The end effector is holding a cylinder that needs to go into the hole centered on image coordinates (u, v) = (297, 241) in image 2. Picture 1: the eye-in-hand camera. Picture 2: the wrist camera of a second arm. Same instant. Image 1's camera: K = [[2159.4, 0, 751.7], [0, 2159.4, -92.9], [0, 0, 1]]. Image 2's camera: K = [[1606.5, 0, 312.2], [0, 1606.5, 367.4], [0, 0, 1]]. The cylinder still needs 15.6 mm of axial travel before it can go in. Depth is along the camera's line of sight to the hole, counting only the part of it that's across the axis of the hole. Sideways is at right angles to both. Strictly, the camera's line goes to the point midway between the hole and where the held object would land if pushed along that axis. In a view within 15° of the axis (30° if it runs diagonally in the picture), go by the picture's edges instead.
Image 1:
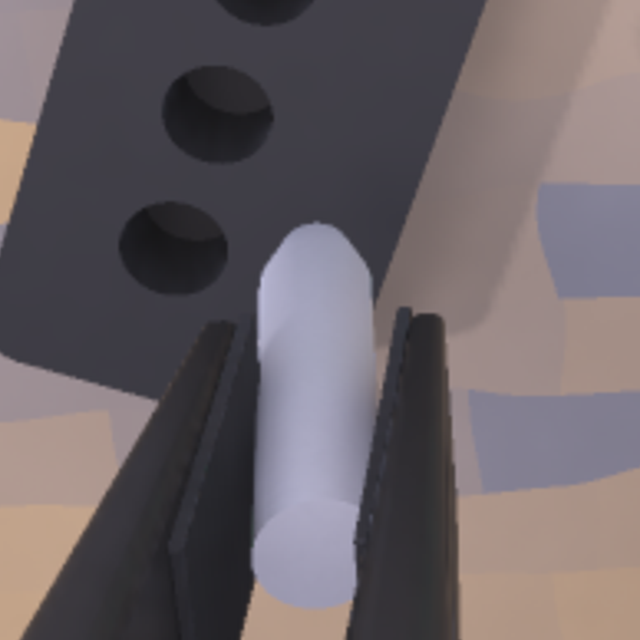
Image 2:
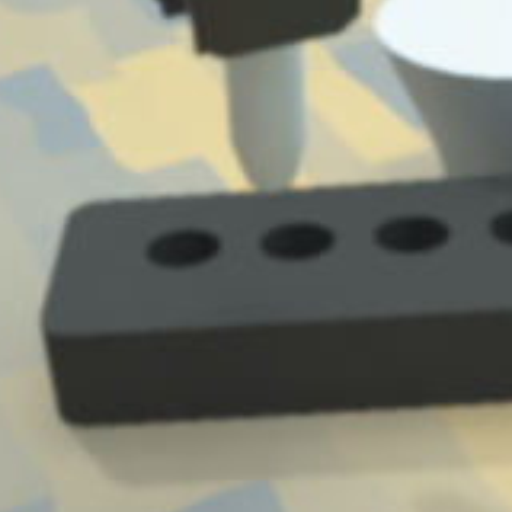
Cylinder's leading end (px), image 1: (315, 253)
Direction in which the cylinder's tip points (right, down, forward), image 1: [-0.19, -0.36, 0.91]
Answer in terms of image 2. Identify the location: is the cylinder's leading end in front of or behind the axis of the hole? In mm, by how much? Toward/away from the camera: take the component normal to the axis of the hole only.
11.9 mm in front
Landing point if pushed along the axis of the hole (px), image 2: (282, 289)
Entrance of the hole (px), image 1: (217, 115)
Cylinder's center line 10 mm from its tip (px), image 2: (266, 104)
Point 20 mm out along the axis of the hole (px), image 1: (175, 222)
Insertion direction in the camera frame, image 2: [0.07, 0.83, 0.55]
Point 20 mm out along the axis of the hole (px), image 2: (284, 99)
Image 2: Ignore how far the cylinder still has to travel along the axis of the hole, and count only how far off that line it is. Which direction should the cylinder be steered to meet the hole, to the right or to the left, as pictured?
It should be steered to the right.
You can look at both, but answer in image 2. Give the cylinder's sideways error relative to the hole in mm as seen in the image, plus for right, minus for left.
-2.4 mm
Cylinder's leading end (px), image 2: (271, 176)
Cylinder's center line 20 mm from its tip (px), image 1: (317, 384)
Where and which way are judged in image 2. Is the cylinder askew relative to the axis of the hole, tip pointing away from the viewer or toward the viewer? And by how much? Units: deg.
7.9 degrees away
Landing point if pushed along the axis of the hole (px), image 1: (337, 169)
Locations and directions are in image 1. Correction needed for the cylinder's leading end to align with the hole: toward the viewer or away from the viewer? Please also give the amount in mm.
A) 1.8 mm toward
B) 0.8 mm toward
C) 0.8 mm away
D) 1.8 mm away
A
